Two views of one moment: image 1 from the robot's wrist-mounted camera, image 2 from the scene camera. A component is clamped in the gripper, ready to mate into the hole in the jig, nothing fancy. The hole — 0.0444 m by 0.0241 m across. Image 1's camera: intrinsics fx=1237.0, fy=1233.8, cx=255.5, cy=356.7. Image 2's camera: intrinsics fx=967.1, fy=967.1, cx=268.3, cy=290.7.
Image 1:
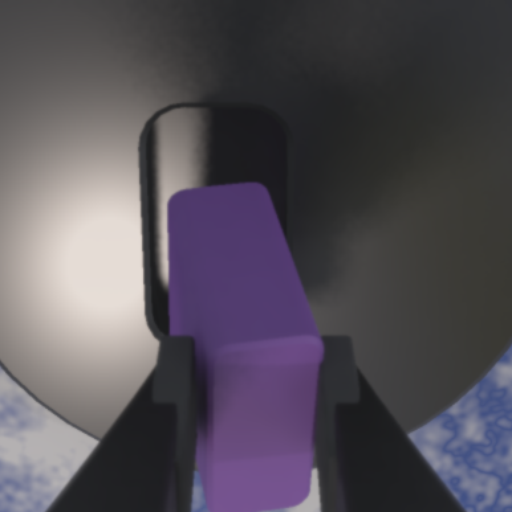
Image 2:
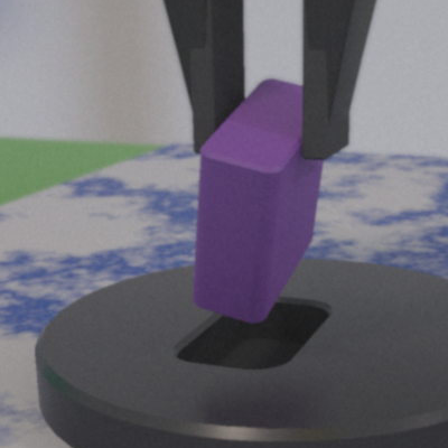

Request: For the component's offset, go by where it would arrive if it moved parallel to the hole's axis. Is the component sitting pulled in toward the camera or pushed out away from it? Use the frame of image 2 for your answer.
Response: Pulled in toward the camera, 1 mm.
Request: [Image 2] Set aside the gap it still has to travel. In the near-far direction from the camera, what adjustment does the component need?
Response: Move it farther from the camera.
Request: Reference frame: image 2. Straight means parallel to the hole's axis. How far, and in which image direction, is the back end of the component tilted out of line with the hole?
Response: 5° to the right
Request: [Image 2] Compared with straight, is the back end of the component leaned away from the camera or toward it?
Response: Toward the camera
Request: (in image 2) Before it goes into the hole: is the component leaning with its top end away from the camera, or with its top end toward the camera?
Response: toward
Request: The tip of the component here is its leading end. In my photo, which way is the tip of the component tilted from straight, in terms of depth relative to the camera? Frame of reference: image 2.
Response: Away from the camera
